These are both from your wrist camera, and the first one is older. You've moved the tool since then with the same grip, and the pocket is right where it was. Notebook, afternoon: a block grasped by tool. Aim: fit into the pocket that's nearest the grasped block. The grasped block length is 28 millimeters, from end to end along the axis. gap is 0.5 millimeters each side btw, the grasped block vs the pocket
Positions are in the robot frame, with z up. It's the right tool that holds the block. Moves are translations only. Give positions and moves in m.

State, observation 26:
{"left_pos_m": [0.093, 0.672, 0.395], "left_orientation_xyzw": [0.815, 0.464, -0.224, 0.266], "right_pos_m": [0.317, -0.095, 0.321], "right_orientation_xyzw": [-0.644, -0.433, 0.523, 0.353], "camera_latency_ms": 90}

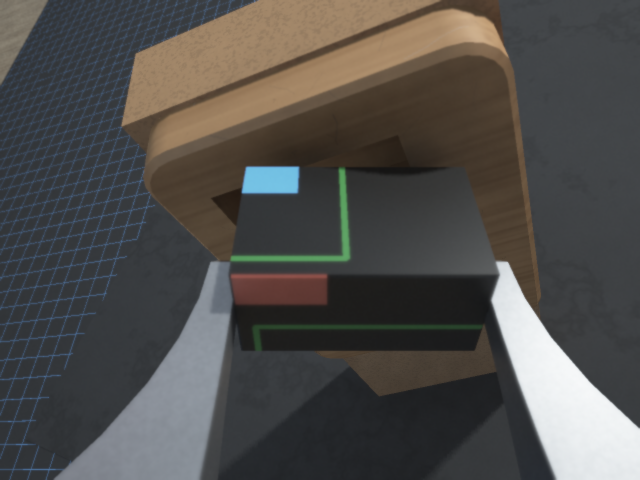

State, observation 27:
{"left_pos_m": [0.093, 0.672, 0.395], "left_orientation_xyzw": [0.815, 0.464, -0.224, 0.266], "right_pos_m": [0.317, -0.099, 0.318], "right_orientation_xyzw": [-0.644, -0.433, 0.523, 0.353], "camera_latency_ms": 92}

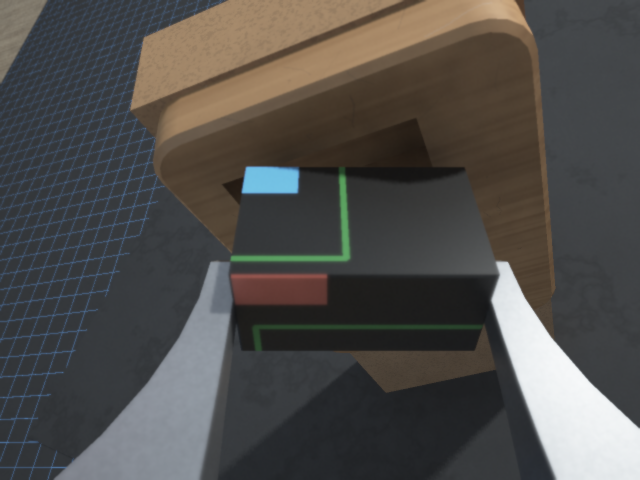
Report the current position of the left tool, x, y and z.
[0.093, 0.672, 0.395]
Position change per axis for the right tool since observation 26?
[0.000, -0.004, -0.003]
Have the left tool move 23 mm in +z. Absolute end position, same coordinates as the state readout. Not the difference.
[0.093, 0.672, 0.418]
